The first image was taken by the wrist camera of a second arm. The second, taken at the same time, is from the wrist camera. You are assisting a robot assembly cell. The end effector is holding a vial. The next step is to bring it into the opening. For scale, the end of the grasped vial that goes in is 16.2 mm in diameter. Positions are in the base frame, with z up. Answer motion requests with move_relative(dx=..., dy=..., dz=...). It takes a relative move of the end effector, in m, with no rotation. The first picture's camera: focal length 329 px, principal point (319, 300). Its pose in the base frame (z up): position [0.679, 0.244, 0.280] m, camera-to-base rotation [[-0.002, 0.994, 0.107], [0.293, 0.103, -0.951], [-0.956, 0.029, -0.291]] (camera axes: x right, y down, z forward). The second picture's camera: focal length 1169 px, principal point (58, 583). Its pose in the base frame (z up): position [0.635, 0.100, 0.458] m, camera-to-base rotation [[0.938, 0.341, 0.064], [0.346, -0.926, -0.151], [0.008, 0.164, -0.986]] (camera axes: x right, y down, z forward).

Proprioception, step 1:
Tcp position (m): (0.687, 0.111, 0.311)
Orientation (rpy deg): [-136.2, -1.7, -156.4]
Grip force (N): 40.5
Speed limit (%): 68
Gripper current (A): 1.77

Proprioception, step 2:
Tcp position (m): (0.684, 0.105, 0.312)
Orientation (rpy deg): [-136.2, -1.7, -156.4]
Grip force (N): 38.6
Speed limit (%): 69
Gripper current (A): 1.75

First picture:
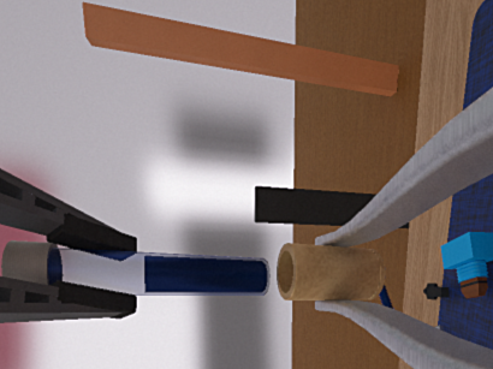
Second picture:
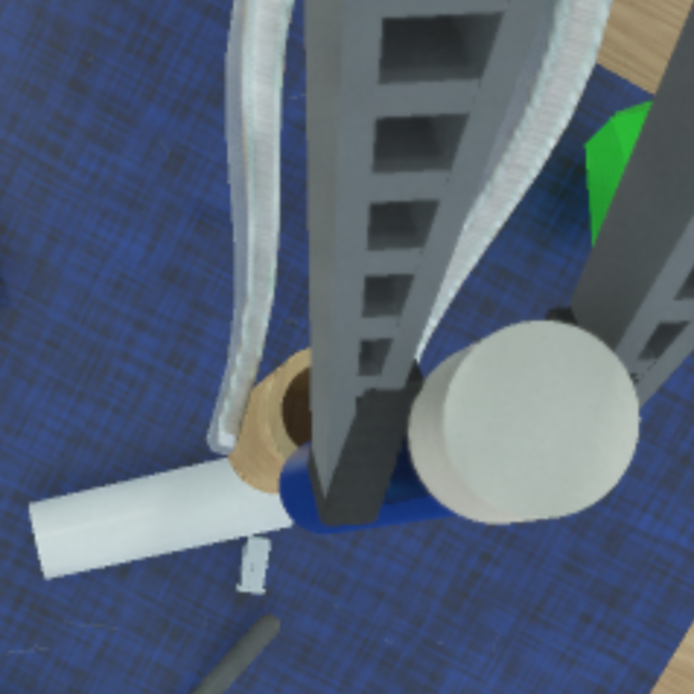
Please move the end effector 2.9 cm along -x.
move_relative(dx=-0.029, dy=0.000, dz=0.000)
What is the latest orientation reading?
[-136.2, -1.7, -156.4]
